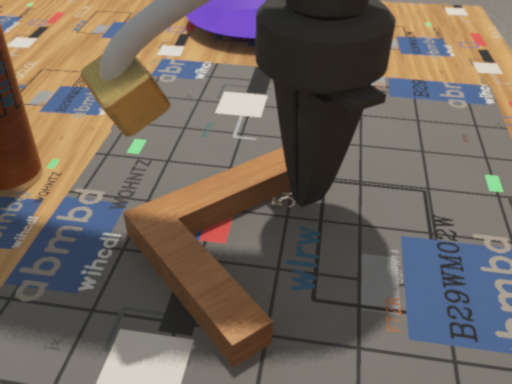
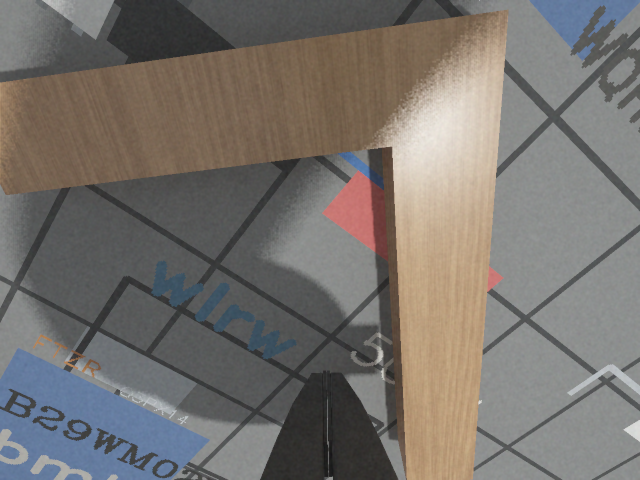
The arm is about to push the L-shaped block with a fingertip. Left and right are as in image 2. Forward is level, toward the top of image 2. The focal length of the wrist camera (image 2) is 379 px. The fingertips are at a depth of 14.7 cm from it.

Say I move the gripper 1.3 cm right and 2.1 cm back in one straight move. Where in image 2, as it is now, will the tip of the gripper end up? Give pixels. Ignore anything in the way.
[358, 424]

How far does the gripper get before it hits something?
All the way

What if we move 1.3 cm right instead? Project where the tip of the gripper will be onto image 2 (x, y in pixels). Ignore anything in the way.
[359, 386]
